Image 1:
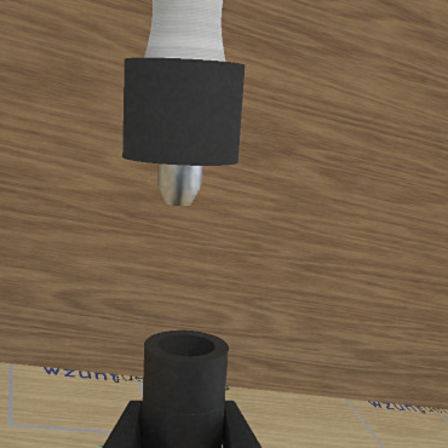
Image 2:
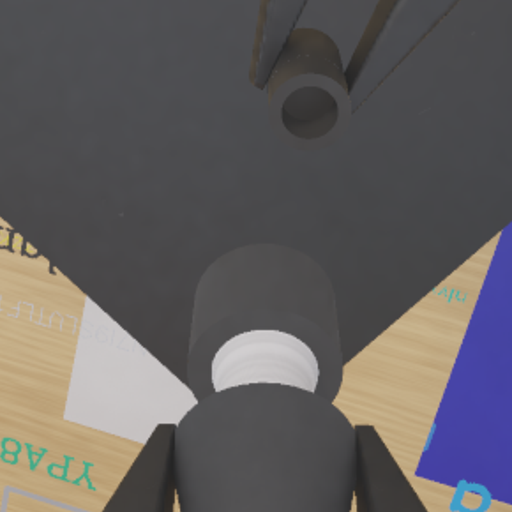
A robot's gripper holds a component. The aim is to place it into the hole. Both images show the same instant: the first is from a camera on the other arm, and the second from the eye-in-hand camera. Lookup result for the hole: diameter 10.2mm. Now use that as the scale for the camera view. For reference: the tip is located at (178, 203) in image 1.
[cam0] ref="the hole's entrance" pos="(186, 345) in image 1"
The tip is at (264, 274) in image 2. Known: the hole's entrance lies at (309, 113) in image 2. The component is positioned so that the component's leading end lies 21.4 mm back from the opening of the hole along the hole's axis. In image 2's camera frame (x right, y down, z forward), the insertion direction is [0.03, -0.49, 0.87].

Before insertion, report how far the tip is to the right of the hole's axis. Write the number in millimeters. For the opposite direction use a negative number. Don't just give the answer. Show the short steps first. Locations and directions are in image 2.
Tip at (264, 274), hole at (309, 113)
Gap along the axis ≈ 21.4 mm
Pushed straight in, it lands at (264, 214)
Its miss has a component of 49.9 px to the left
Scale that way ≈ 5.41 px/mm
Offset = 49.9 / 5.41 = 9.2 mm
Answer: -9.2

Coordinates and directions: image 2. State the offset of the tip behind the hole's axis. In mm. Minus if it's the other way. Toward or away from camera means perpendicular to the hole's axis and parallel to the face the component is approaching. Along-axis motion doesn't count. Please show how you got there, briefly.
Image 2: tip at (264, 274), hole at (309, 113)
Image 1: tip at (178, 203), hole at (186, 345)
Let g be the gap along the axis, d the offset away from image 2's camera, and s the offset to the right in image 2
s ≈ -9.2 mm
In image 2 it looks 26.3 mm out along the axis: 0.38 g + 0.92 d + 0.07 s = 26.3
In image 1 it looks 28.1 mm out along the axis: 0.93 g + 0.31 d - 0.2 s = 28.1
Solving: g = 21.4 mm, d = 20.4 mm
Answer: 20.4

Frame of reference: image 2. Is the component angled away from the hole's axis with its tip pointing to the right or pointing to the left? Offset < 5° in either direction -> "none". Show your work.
Tip at (264, 274)
50 mm back along its center line: (264, 492)
If it were straight, that would be at (264, 492)
The difference has a component of 0.0 px to the right
At about 8.1 px/mm, that's 0.0 / 8.1 = 0.0 mm
Its tail end leans asin(0.0 / 50) = 0° that way
Answer: none

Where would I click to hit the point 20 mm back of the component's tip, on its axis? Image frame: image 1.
(183, 99)

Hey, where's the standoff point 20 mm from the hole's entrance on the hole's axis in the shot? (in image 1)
(192, 233)

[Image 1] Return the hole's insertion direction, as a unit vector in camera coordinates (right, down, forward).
[-0.05, 0.96, 0.29]

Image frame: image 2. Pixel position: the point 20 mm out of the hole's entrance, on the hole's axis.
(315, 160)

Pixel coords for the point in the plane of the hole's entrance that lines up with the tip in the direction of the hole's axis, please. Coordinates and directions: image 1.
(173, 305)
